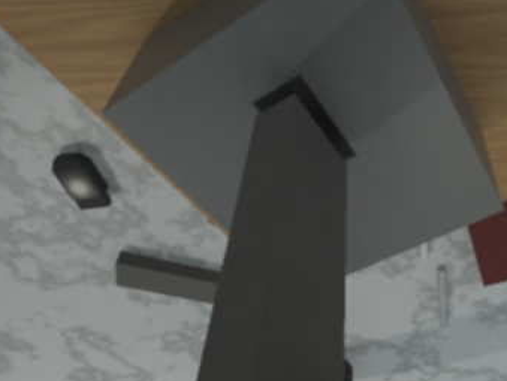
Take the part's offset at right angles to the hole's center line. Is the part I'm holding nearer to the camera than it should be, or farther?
It's nearer than it should be.
